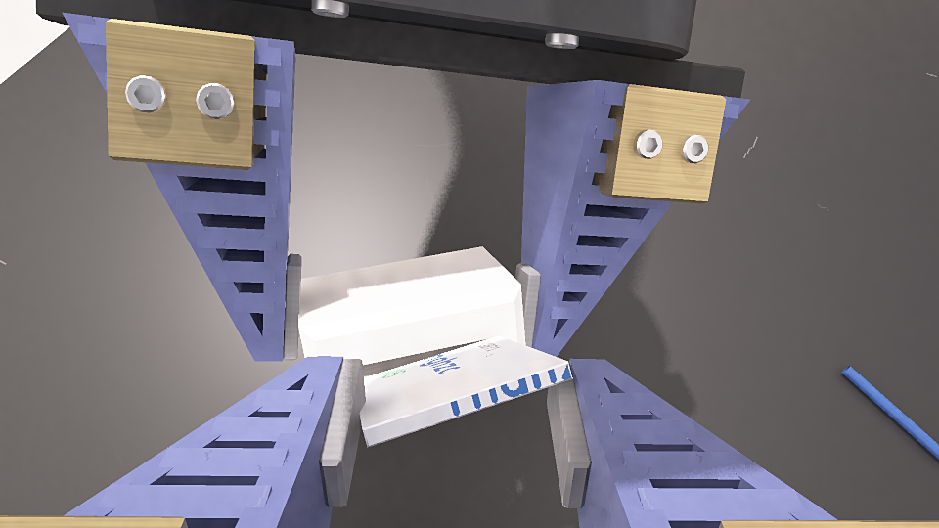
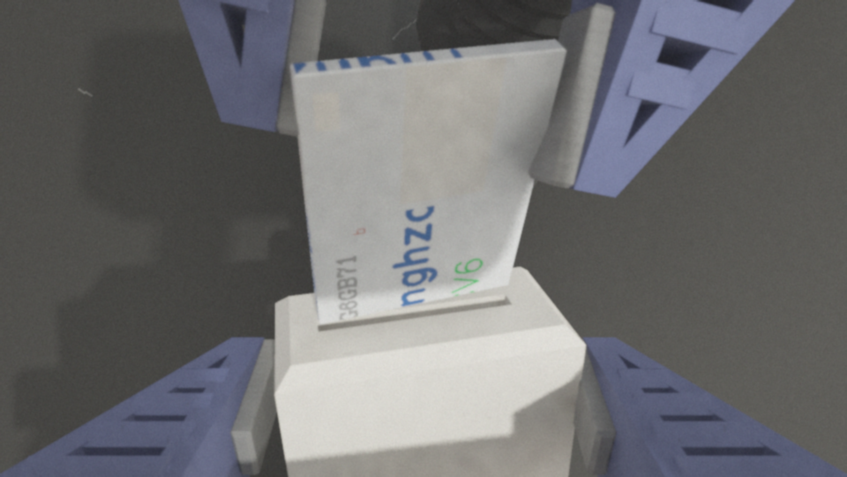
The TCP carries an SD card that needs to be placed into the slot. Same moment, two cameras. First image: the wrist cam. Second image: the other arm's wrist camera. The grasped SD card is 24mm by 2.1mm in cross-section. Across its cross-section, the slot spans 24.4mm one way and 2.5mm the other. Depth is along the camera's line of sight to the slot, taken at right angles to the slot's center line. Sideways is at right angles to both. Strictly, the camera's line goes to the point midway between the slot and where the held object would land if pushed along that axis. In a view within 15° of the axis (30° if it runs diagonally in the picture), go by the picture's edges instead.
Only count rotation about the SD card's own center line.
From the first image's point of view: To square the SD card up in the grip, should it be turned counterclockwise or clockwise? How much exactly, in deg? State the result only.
clockwise, 16°
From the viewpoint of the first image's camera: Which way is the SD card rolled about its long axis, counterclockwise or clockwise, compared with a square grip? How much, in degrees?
counterclockwise, 16°
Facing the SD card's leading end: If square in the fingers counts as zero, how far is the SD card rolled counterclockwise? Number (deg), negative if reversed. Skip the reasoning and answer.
-16
